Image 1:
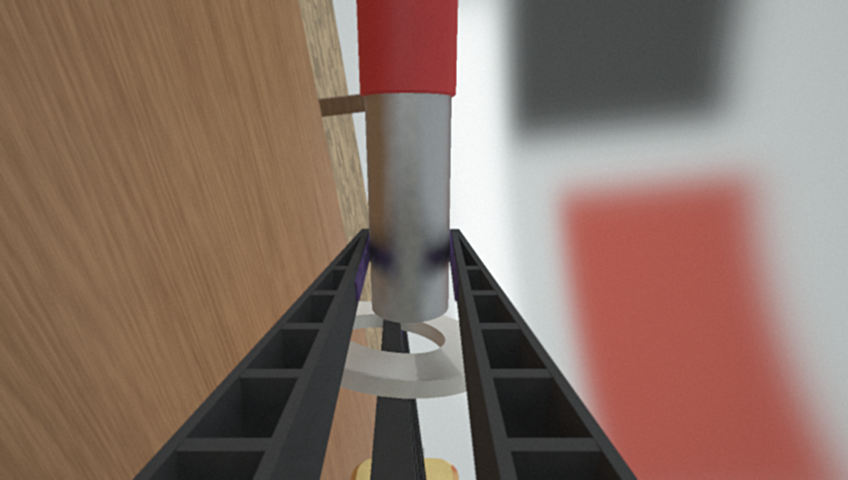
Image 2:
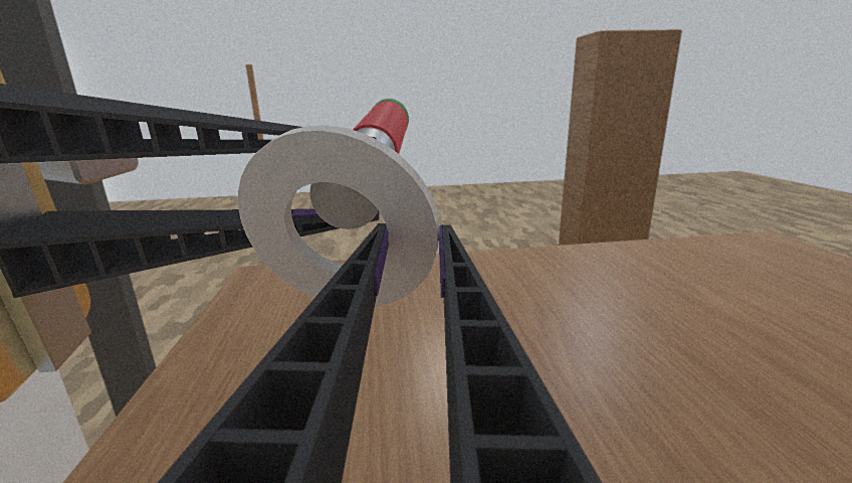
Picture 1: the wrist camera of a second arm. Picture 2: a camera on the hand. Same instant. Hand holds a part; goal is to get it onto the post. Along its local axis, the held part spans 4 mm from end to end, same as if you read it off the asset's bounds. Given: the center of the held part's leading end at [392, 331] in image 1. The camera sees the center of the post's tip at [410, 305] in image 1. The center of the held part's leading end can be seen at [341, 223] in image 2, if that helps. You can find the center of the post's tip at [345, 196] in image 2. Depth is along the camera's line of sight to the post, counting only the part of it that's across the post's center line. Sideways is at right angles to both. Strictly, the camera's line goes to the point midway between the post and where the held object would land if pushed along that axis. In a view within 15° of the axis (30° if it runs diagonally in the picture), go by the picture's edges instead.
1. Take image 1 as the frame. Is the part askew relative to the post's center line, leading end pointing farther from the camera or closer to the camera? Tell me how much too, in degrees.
8 degrees farther

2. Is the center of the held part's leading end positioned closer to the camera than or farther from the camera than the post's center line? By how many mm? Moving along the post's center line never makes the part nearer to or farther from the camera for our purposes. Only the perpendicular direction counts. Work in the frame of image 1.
0.3 mm farther

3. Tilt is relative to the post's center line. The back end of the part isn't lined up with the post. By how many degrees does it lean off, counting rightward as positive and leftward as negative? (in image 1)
-9°
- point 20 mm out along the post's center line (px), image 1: [410, 369]
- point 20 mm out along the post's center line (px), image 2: [330, 223]
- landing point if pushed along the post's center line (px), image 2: [346, 212]
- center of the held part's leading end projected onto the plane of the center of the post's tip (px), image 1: [392, 305]
